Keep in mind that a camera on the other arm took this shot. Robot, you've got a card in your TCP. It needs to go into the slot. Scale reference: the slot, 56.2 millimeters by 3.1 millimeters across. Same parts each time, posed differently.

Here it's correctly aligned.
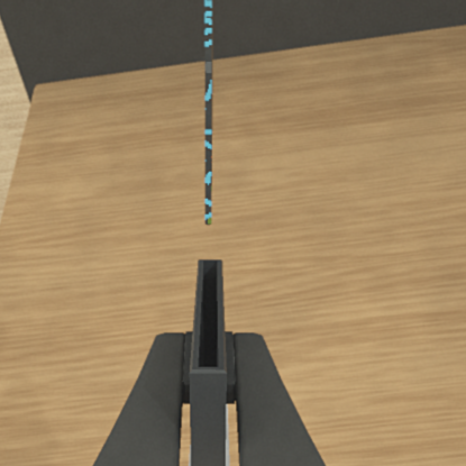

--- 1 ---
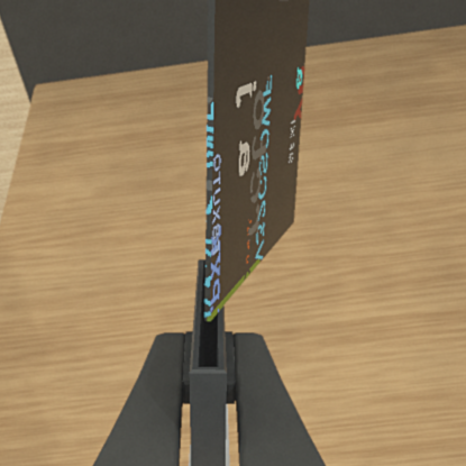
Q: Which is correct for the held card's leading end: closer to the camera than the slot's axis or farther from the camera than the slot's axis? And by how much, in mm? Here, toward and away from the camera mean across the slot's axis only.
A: 0.3 mm closer
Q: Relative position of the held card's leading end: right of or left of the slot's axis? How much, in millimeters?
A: 8.9 mm right
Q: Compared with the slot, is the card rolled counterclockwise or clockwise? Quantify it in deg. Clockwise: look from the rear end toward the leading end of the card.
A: 20° clockwise
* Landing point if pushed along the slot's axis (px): (256, 304)
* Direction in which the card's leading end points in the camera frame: [-0.01, 0.90, 0.44]
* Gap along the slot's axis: 8.1 mm

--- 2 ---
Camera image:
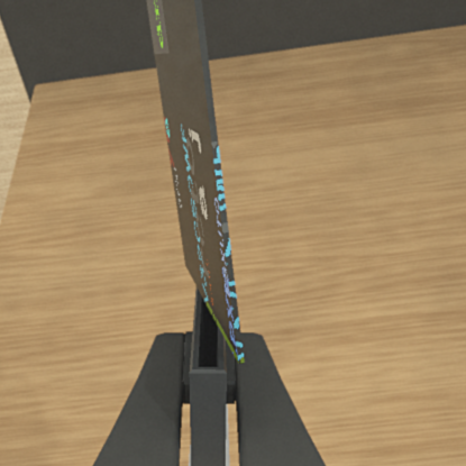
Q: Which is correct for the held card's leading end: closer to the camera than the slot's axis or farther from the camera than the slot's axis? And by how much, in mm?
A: 3.4 mm closer
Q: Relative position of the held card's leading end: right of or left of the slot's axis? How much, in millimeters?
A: 0.0 mm
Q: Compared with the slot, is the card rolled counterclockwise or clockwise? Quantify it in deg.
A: 11° counterclockwise
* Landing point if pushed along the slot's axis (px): (209, 309)
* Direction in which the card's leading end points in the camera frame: [0.13, 0.92, 0.38]
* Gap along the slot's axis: 0.8 mm
